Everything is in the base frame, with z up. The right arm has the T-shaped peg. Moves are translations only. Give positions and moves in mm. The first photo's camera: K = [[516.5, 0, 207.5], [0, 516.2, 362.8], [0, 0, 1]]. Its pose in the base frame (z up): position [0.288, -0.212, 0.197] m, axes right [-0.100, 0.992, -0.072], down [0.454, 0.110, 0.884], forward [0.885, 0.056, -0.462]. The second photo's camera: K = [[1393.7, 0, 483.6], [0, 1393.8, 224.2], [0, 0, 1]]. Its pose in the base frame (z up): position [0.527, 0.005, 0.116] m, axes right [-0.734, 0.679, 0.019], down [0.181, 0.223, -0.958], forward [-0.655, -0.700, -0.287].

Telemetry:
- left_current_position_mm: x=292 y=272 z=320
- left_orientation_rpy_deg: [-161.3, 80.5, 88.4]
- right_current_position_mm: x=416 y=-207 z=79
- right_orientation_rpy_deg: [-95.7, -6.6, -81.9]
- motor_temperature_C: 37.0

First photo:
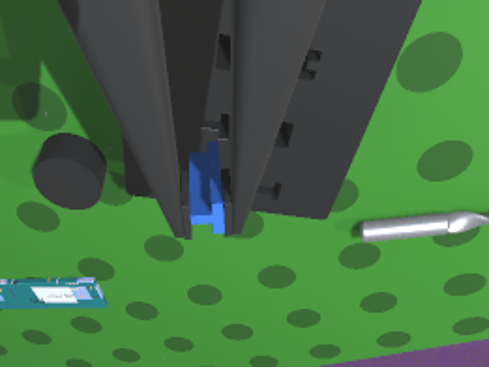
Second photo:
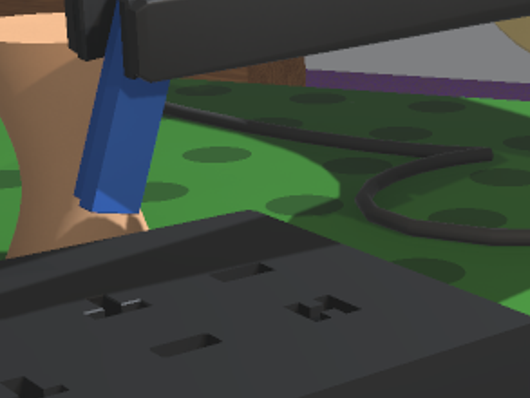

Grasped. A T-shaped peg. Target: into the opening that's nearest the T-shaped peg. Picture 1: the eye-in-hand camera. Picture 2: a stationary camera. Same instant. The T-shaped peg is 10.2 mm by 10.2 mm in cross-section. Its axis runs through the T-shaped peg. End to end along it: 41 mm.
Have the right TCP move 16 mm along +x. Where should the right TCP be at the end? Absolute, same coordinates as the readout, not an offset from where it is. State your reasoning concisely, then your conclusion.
Now at x=416 y=-207 z=79
Move by x=16 y=0 z=0
x: 416 + 16 = 432
y: -207 + 0 = -207
z: 79 + 0 = 79
Final answer: x=432 y=-207 z=79

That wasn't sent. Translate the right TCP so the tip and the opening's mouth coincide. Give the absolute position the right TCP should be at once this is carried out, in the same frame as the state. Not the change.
x=417 y=-204 z=62
